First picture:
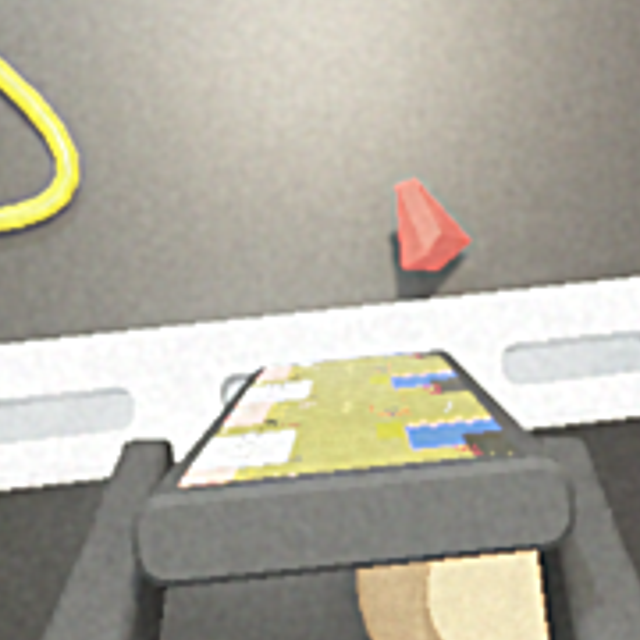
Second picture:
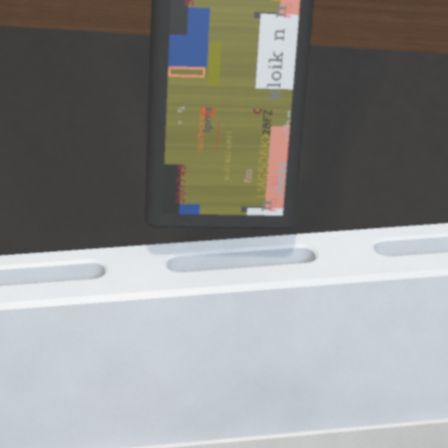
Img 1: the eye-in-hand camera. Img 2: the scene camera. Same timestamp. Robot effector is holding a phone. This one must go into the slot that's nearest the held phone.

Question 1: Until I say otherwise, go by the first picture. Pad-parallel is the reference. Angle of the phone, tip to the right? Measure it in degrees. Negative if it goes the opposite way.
0

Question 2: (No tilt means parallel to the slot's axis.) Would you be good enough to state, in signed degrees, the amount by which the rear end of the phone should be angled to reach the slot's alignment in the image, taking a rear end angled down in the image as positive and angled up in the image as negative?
-10°

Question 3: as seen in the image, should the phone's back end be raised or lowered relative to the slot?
it should be raised.

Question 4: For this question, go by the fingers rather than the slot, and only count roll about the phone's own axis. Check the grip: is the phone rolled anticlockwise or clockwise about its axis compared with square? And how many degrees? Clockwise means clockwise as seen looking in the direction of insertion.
6° anticlockwise

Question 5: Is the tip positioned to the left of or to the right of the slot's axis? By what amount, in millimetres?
7 mm right

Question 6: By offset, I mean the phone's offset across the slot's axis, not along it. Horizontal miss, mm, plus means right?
7 mm

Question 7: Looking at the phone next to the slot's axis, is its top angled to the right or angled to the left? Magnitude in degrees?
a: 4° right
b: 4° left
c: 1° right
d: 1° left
b

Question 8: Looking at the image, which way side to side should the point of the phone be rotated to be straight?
Left

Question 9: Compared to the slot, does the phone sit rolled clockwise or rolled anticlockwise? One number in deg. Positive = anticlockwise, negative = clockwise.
0

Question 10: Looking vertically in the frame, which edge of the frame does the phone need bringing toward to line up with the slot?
The bottom edge

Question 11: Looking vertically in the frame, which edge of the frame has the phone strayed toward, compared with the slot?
The top edge
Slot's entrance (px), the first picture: (320, 386)
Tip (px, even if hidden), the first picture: (353, 378)
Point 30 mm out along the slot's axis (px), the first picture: (325, 378)
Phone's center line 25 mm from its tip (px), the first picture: (353, 392)
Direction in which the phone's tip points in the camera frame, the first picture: [0.00, -0.04, 1.00]
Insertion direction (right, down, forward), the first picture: [-0.07, 0.13, 0.99]
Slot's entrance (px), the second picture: (241, 257)
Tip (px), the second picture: (219, 224)
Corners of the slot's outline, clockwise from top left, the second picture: (165, 255), (311, 244), (318, 260), (168, 272)
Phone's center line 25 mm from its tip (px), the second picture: (224, 147)
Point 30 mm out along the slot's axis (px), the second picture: (242, 174)
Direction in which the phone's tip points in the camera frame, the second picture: [-0.06, 0.92, 0.39]
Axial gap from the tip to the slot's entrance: 13 mm
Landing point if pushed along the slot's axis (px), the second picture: (220, 259)
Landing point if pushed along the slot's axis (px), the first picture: (350, 382)

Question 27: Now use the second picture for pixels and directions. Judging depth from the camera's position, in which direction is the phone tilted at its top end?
Away from the camera's position
